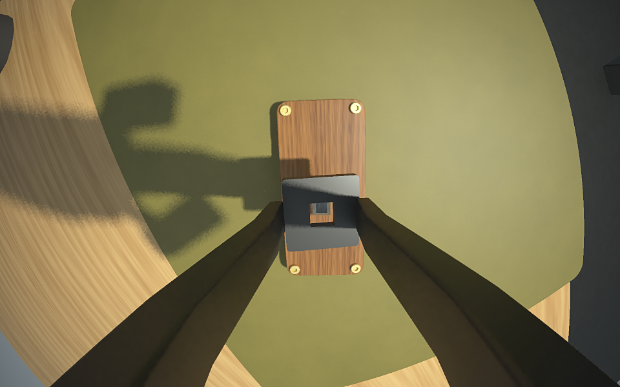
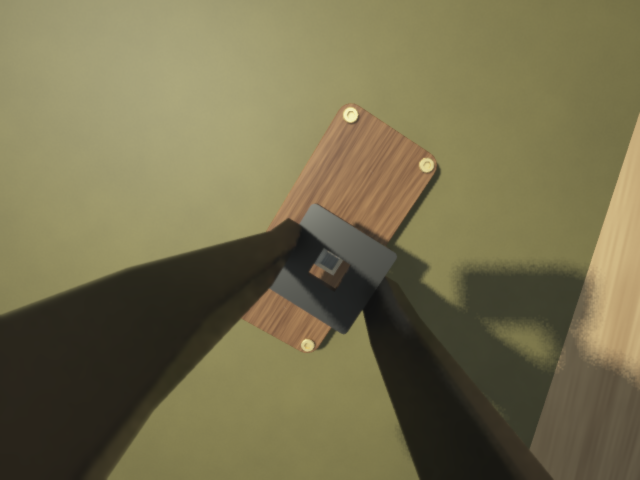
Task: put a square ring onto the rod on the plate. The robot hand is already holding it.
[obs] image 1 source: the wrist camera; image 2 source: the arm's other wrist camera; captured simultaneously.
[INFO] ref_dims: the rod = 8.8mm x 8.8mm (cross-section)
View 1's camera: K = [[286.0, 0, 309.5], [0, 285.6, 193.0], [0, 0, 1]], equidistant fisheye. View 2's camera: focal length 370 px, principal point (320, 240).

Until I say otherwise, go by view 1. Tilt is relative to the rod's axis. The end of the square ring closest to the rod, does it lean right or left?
It leans left.
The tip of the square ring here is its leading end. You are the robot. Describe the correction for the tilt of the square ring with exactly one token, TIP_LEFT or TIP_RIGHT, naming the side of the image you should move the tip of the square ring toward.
TIP_RIGHT
